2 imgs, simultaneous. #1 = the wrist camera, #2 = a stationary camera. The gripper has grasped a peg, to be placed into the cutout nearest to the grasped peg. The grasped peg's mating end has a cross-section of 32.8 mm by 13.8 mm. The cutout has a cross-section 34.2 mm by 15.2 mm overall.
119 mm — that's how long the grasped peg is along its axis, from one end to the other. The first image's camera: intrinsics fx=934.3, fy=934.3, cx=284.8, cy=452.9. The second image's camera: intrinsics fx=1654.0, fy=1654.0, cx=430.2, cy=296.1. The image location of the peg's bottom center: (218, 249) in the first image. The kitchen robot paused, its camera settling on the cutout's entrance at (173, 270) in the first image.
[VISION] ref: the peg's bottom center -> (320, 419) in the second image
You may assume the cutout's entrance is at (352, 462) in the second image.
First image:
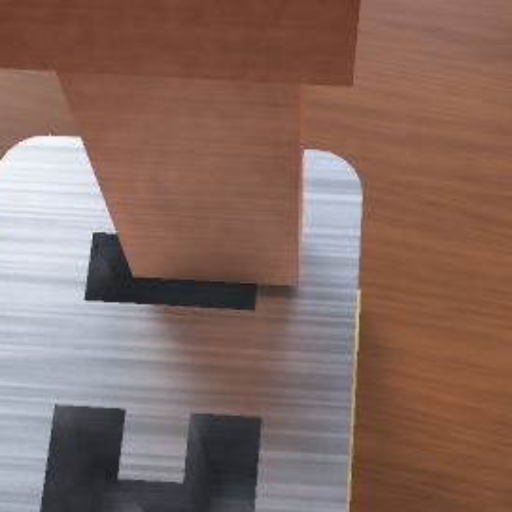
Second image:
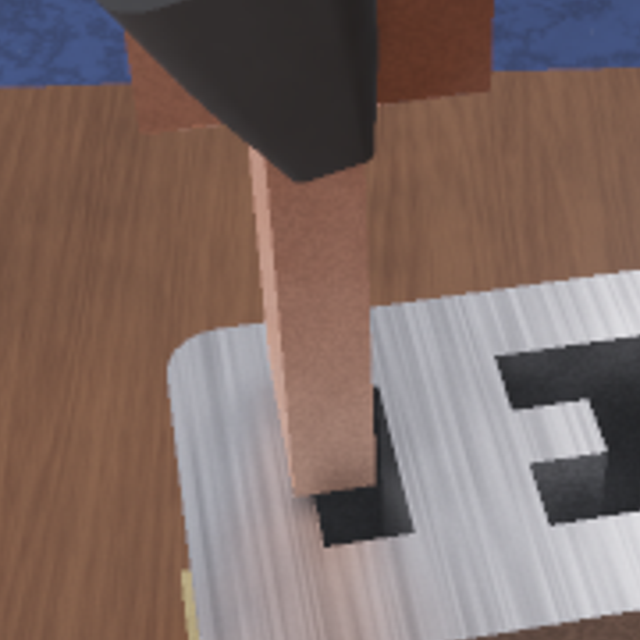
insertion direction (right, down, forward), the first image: [0.01, 0.26, 0.97]
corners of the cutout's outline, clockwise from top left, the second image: (294, 397), (378, 385), (415, 533), (324, 547)
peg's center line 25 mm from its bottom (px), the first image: (207, 182)
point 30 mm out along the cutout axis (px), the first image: (150, 191)
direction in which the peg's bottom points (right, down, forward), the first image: [0.01, 0.26, 0.97]
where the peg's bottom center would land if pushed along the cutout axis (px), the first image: (219, 254)
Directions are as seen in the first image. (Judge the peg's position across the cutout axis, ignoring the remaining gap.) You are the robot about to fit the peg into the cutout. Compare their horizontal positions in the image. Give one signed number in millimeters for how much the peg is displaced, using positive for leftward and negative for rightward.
-10 mm
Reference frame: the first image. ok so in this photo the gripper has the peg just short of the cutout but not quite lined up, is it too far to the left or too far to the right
too far to the right
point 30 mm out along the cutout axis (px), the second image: (346, 338)
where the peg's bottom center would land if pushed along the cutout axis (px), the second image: (321, 427)
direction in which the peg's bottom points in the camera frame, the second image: [0.00, 0.73, 0.69]
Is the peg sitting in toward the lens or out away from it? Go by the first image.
out
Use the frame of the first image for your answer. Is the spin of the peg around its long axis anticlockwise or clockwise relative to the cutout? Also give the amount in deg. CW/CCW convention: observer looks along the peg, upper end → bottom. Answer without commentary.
0°
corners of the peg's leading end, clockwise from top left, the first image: (140, 214), (302, 223), (298, 286), (133, 276)
